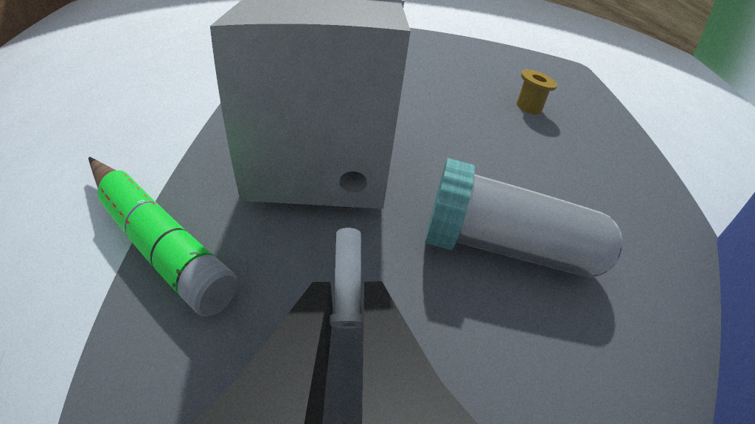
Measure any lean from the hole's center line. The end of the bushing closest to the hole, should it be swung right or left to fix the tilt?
It should be swung right.
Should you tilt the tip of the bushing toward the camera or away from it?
away
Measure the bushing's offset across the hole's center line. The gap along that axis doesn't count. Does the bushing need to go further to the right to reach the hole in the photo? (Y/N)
Y
